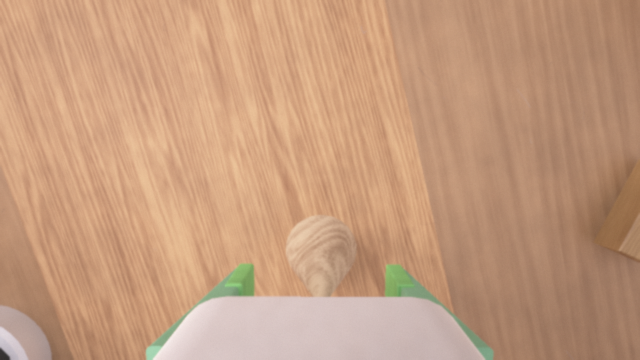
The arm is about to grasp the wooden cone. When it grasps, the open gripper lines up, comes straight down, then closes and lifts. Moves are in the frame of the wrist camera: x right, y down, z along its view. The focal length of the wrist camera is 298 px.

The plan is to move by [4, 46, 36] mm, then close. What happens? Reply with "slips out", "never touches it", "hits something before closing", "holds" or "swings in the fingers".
never touches it

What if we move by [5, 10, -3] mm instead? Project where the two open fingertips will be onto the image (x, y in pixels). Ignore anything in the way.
[262, 301] and [395, 301]

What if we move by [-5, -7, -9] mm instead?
[239, 271] and [378, 271]
